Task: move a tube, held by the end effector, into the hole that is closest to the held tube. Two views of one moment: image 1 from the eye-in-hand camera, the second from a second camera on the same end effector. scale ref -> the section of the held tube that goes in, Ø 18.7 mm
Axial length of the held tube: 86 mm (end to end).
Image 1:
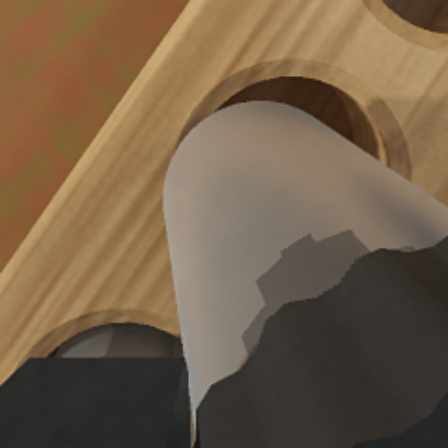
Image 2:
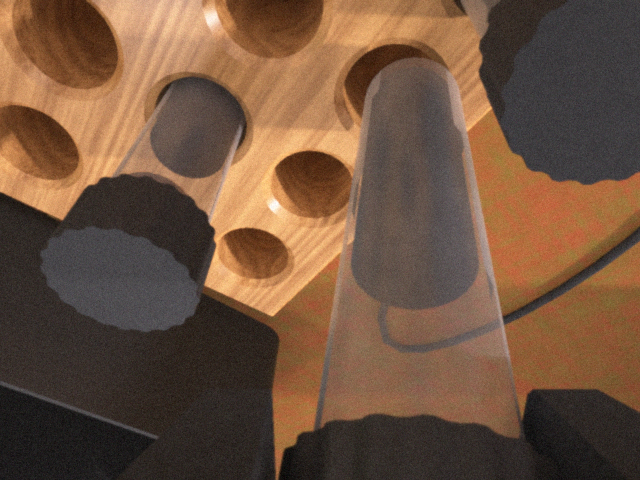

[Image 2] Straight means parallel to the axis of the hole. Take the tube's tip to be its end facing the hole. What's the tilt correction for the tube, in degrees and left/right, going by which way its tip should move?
4° left
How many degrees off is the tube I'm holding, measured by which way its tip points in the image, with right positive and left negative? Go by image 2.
4°
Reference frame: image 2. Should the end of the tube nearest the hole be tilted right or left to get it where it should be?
left
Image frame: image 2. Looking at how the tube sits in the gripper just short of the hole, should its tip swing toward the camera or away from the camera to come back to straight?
Its tip should swing 3° toward the camera.
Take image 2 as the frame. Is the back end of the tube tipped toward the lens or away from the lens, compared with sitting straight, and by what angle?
Toward the lens, 3°
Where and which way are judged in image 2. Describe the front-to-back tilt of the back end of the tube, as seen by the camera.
Leaning toward the camera
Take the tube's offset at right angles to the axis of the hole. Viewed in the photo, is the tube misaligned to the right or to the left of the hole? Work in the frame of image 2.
Right
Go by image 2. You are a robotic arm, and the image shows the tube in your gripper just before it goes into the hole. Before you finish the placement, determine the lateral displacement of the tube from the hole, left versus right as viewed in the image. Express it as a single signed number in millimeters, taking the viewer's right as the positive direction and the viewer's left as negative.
+4 mm
